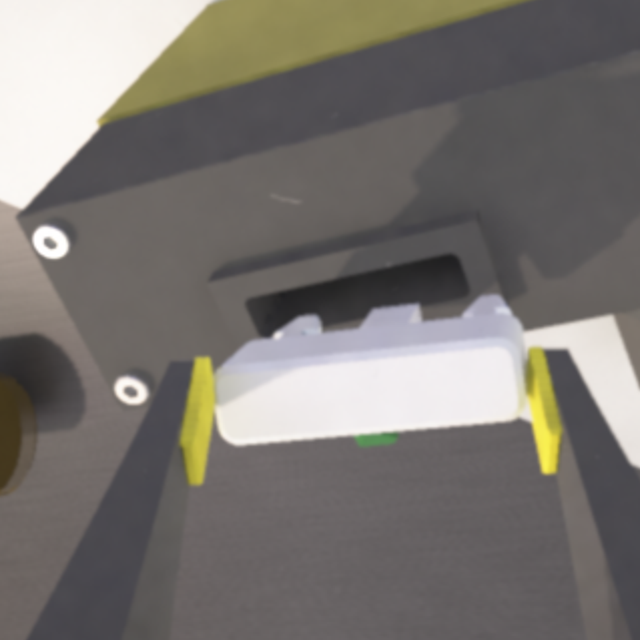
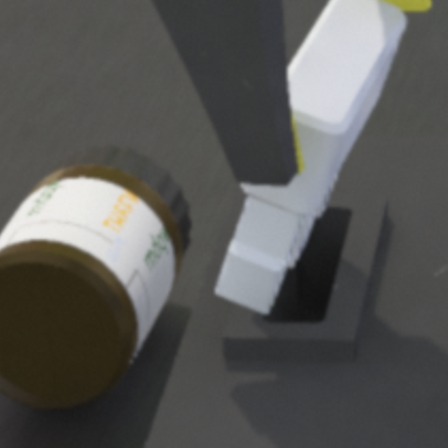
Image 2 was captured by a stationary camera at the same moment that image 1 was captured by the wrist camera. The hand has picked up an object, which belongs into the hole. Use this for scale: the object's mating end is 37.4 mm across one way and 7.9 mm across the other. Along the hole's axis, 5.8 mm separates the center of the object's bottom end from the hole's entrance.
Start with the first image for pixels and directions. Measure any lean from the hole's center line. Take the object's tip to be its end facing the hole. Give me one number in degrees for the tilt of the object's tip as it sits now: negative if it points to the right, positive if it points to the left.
-6°
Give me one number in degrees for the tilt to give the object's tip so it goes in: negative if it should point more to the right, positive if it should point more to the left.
+6°
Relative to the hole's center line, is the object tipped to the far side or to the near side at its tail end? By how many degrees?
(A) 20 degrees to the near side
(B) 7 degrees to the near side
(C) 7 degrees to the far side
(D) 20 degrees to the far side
A
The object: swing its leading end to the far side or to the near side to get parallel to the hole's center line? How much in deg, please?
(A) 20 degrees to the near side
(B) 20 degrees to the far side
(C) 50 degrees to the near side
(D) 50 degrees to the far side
A
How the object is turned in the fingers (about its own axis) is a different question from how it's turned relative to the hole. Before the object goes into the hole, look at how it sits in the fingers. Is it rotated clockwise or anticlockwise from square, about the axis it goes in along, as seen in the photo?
It's rotated anticlockwise from square.
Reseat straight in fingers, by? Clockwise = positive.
+7°
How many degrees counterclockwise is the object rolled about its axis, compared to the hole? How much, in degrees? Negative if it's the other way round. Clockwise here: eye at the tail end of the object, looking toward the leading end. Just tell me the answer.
-7
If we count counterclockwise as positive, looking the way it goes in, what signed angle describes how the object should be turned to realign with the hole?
7°
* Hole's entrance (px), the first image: [355, 297]
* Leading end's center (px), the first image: [400, 329]
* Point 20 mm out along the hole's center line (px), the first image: [334, 372]
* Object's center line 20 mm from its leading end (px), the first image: [379, 366]
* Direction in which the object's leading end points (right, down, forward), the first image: [0.18, -0.11, 0.98]
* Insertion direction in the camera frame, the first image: [0.14, -0.45, 0.88]
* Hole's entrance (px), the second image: [308, 262]
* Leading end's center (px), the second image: [271, 248]
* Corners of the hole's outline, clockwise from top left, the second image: [295, 207], [353, 207], [324, 323], [260, 322]
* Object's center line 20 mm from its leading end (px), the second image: [314, 130]
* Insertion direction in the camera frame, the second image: [0.10, 0.88, 0.47]
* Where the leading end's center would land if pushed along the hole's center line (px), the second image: [273, 284]
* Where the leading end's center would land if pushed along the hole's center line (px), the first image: [404, 309]
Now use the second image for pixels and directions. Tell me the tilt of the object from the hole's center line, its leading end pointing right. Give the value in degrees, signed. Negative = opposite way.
-19
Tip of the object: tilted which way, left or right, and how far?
19° to the left
